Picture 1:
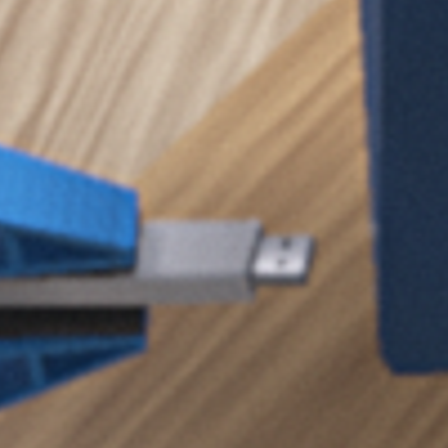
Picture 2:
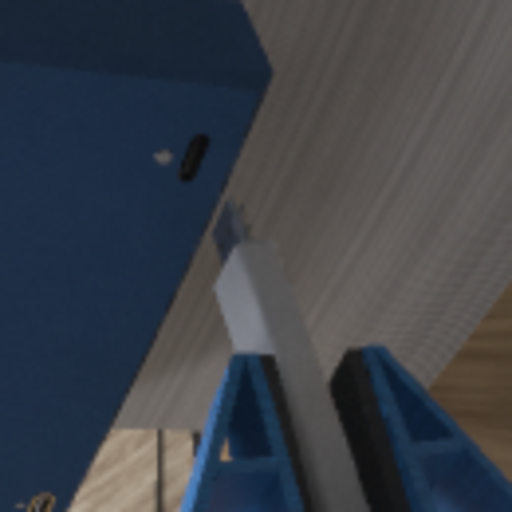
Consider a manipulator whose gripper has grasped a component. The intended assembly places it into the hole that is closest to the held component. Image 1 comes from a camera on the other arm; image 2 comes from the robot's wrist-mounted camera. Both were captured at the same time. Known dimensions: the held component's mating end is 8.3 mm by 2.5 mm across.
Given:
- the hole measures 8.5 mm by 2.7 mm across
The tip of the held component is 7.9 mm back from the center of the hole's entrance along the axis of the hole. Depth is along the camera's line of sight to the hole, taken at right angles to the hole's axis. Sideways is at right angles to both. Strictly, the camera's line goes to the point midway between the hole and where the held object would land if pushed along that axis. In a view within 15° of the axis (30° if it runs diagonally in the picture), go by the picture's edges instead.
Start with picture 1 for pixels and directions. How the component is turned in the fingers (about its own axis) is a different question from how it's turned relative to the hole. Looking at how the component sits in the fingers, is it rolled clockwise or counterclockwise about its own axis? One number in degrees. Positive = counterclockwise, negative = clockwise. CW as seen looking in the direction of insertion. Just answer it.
-1
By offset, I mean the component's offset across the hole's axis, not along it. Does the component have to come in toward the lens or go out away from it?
in
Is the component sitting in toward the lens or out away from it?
out
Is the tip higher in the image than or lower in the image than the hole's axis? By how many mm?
1 mm lower
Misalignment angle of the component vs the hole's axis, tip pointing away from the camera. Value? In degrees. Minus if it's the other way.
-14
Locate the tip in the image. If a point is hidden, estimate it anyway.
(310, 260)
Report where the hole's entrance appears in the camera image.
(374, 253)
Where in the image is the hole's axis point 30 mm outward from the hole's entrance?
(133, 261)
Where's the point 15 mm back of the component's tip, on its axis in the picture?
(197, 262)
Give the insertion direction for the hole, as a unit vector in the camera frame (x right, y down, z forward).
[1.00, -0.03, -0.01]
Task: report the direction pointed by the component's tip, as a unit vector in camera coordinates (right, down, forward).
[0.97, -0.01, -0.25]
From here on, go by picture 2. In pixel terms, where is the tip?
(226, 216)
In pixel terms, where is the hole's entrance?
(193, 158)
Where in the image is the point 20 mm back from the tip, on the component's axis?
(275, 356)
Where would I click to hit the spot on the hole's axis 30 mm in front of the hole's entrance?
(243, 344)
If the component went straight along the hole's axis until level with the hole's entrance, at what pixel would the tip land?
(213, 173)
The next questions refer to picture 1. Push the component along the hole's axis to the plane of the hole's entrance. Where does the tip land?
(373, 258)
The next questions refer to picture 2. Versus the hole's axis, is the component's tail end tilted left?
no
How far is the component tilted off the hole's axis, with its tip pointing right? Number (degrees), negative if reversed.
-4
